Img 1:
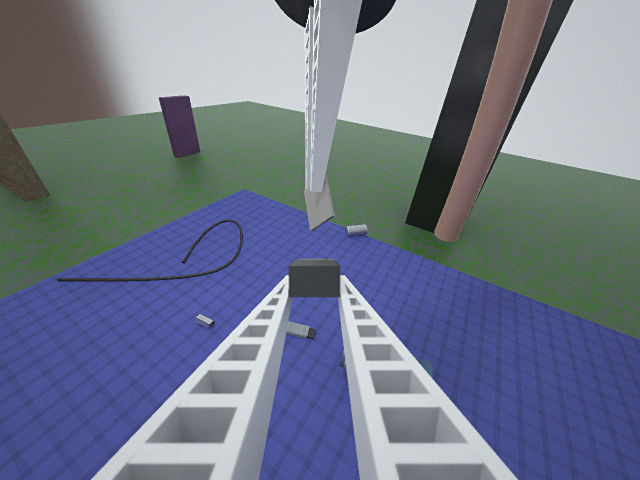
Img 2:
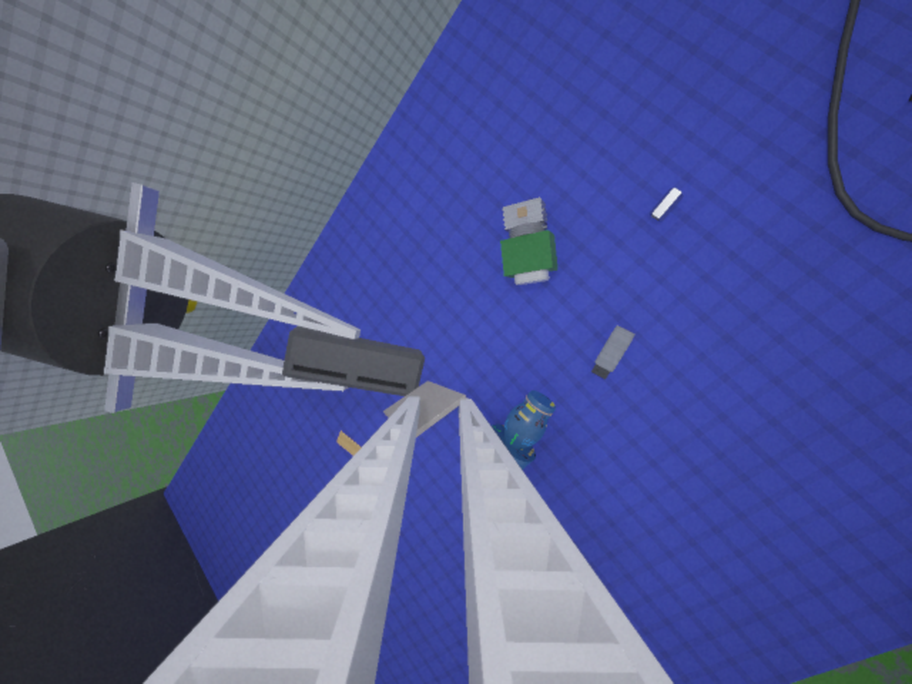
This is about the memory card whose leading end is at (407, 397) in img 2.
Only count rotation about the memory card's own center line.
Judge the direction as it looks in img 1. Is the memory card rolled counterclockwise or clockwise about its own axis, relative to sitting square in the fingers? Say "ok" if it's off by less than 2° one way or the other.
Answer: Clockwise

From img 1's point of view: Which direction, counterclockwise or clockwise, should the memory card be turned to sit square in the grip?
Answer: Counterclockwise

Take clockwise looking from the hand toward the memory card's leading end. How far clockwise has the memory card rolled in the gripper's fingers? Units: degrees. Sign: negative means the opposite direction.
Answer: -29

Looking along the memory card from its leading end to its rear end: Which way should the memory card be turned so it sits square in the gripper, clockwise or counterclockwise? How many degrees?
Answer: Counterclockwise, 29°
